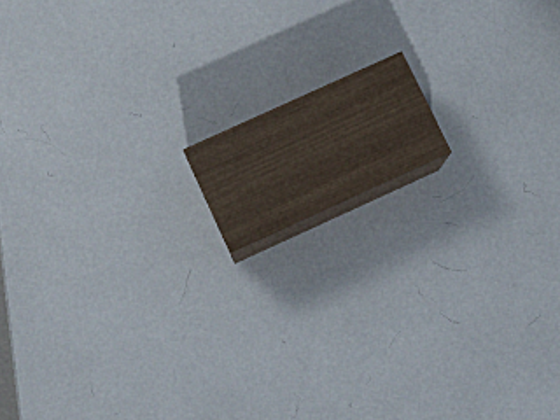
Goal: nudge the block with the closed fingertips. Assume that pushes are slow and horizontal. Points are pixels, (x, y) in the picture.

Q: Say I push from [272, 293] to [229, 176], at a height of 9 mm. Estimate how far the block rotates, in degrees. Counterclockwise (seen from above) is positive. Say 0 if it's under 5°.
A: -38
